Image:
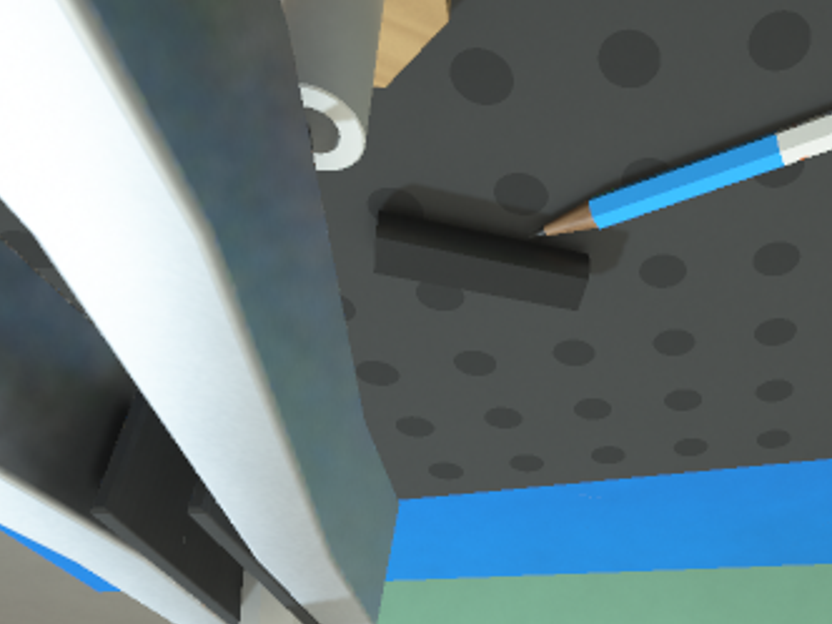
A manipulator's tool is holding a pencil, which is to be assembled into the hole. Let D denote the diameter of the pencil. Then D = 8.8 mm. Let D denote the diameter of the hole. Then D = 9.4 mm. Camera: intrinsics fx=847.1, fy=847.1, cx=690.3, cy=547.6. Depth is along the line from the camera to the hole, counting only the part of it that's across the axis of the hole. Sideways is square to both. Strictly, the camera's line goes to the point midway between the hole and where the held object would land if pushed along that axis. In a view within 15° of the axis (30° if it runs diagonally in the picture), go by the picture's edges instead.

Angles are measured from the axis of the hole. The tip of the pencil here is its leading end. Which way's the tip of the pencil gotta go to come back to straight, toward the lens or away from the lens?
Away

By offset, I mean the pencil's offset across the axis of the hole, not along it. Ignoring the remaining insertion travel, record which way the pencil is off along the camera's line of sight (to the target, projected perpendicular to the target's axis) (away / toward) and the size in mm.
Toward, 1 mm

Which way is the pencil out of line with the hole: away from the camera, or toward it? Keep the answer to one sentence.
It is out of line toward the camera.

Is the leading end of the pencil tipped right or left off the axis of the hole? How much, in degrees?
Left, 5°

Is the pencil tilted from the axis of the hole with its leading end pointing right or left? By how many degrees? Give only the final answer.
Left, 5°

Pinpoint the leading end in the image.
(306, 125)

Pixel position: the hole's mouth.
(310, 130)

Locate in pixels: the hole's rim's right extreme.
(339, 140)

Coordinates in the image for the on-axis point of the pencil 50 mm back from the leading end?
(288, 398)

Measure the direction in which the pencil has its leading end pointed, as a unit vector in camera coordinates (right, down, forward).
[-0.06, -0.97, 0.25]

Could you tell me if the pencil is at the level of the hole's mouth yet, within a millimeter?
Yes

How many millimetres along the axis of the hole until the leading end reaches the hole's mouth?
0 mm

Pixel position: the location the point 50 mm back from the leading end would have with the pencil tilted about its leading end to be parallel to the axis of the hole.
(263, 368)

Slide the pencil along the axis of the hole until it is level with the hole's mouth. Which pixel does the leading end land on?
(306, 124)
